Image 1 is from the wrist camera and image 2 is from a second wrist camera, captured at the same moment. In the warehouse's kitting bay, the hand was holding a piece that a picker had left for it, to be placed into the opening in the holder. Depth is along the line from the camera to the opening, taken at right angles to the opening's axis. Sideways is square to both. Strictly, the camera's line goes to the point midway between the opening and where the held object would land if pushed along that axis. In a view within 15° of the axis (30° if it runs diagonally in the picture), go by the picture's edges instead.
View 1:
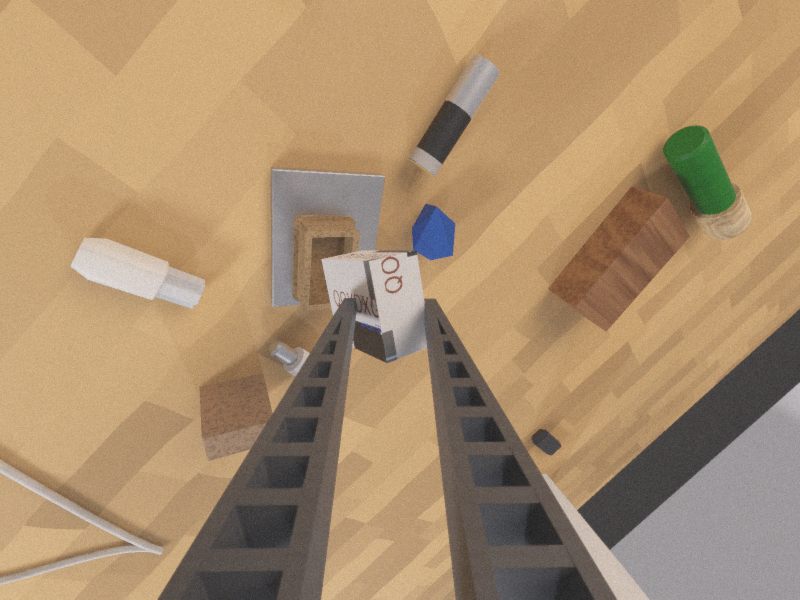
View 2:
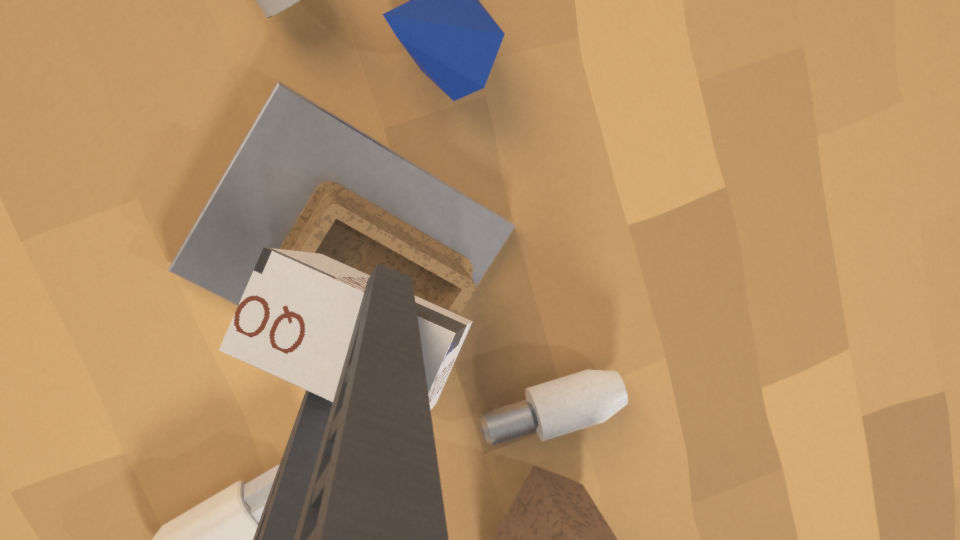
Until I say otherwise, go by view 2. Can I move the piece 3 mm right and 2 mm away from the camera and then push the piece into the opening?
No. Tilt the piece's tail end 10° right and 22° away from the camera, pivoting on its leading end. Turn it 8° clockwise, as seen from its tail end. Then make that move, and guide it straight in.
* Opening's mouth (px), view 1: (330, 271)
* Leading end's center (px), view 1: (350, 295)
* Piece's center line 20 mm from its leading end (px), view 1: (375, 300)
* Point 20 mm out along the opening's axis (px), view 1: (344, 293)
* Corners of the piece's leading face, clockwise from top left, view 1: (321, 259), (362, 250), (376, 327), (338, 340)
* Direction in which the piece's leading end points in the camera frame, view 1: [-0.54, -0.10, 0.84]
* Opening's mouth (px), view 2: (379, 288)
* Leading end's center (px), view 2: (378, 328)
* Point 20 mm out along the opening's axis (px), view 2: (391, 320)
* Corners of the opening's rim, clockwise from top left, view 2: (335, 218), (462, 289), (420, 354), (293, 288)
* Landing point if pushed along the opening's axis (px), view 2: (364, 283)
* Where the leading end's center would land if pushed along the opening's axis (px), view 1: (330, 264)
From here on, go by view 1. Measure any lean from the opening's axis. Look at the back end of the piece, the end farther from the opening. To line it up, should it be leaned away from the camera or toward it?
Away
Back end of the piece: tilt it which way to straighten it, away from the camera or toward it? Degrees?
Away from the camera, 17°
